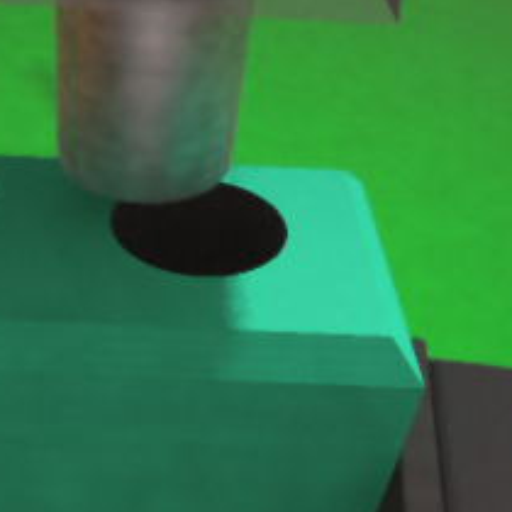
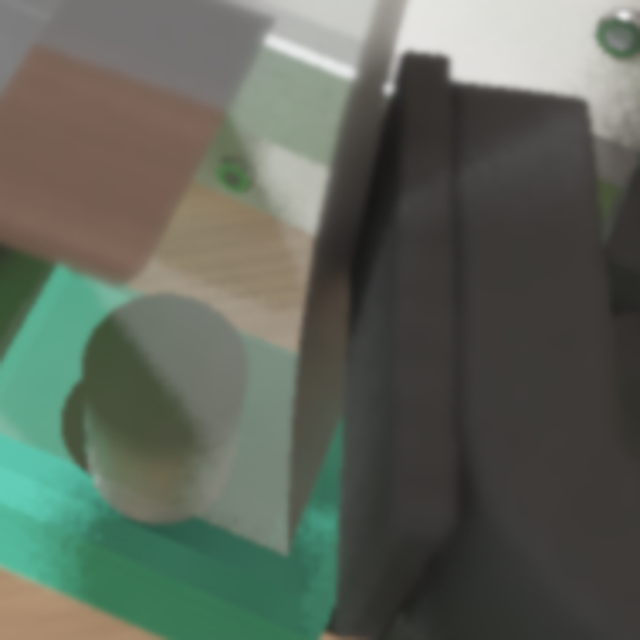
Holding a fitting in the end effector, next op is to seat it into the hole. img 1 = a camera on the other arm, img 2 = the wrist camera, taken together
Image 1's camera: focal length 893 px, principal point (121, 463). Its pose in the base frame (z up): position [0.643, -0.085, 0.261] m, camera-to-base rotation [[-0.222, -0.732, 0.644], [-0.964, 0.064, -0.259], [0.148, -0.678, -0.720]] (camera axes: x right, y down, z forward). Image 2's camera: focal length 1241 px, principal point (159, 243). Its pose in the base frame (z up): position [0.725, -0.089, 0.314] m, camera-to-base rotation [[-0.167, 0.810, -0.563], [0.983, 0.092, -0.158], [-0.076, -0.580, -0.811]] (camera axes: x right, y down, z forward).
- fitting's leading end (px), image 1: (143, 160)
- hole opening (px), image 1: (198, 224)
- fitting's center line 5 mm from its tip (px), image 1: (149, 73)
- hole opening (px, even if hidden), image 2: (131, 421)
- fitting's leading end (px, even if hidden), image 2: (160, 455)
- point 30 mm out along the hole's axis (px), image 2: (138, 171)
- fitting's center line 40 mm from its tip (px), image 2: (179, 73)
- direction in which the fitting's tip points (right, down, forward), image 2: [-0.02, 0.54, 0.84]
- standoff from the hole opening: 2.4 mm
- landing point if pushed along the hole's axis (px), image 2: (159, 470)
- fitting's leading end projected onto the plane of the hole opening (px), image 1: (141, 198)
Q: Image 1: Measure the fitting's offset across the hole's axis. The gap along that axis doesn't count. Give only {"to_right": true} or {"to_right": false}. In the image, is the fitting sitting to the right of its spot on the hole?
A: {"to_right": false}
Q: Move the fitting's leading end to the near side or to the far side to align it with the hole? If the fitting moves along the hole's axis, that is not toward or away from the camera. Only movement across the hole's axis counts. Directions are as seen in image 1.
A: near side
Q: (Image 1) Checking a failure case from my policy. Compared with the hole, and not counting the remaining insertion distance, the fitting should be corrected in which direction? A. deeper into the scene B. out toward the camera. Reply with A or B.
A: B
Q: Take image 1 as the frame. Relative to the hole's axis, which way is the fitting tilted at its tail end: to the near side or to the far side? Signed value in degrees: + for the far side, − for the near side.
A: 1
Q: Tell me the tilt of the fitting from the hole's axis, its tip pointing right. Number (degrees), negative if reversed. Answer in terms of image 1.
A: 0
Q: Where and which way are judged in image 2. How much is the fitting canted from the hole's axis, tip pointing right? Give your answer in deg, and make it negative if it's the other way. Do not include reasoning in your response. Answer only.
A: 1
